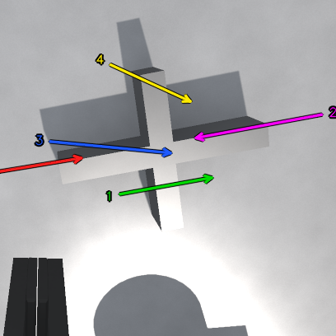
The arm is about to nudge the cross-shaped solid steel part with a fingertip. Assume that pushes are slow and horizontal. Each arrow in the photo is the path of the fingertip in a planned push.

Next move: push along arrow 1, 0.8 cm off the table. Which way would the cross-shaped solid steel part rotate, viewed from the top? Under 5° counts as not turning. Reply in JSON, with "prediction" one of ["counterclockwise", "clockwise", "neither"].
{"prediction": "counterclockwise"}

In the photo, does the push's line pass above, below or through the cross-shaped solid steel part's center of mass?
Below it

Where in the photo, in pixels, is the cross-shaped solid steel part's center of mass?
(157, 149)

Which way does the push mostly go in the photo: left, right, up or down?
right
